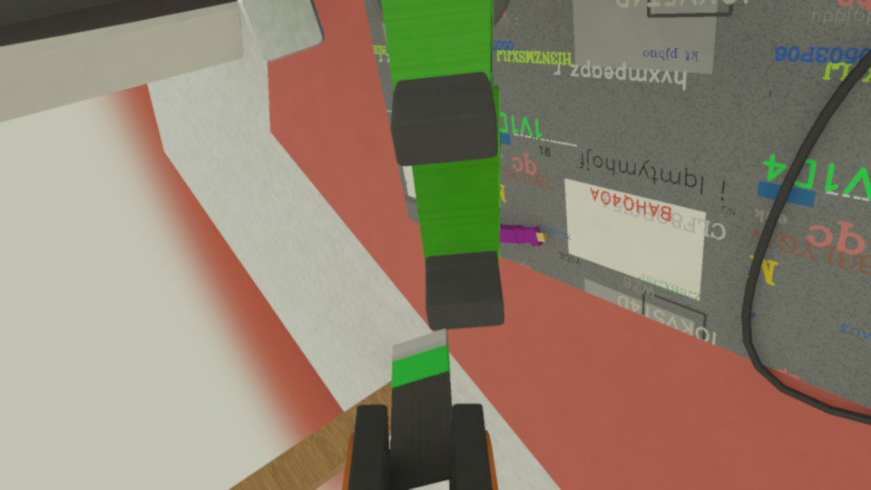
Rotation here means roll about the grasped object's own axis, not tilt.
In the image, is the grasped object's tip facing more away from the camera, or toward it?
Away
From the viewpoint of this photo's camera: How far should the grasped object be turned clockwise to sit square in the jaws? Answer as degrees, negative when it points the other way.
25
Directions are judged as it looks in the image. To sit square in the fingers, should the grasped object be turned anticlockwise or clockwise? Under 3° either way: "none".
Clockwise
